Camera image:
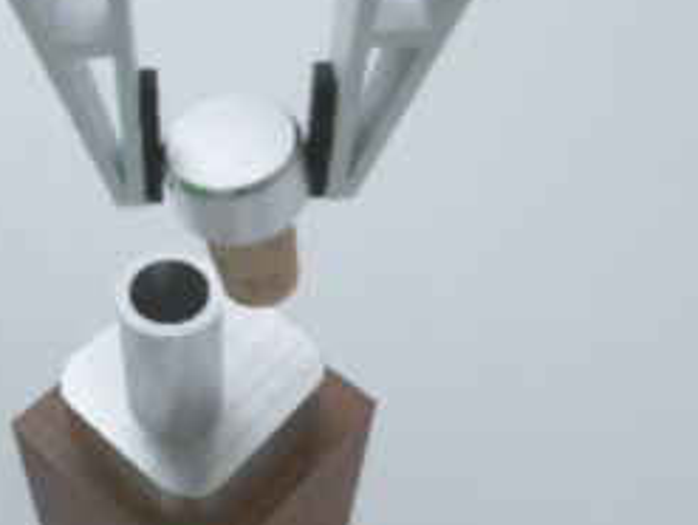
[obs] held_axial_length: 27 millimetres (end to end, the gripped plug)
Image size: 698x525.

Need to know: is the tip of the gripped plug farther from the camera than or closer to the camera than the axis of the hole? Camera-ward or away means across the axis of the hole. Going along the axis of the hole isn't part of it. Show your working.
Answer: Lower end at (259, 276), hole at (169, 291)
Gap along the axis ≈ 11.3 mm
Pushed straight in, it lands at (256, 325)
Its miss has a component of 34.1 px closer to the camera
Scale that way ≈ 5.46 px/mm
Offset = 34.1 / 5.46 = 6.2 mm
=> closer

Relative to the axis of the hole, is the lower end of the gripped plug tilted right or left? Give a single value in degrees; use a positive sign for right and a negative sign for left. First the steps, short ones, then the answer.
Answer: Lower end at (259, 276)
20 mm back along its center line: (237, 177)
If it were straight, that would be at (265, 171)
The difference has a component of 27.9 px left
At about 8.29 px/mm, that's 27.9 / 8.29 = 3.4 mm
Its rear end leans asin(3.4 / 20) = 10° that way, so its lower end points right
=> +10

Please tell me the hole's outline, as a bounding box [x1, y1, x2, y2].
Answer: [128, 259, 210, 324]

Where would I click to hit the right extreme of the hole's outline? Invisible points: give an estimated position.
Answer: (211, 291)

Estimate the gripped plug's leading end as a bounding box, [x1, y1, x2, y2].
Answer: [220, 245, 299, 309]

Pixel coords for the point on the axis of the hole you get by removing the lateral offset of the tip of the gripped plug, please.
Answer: (166, 241)
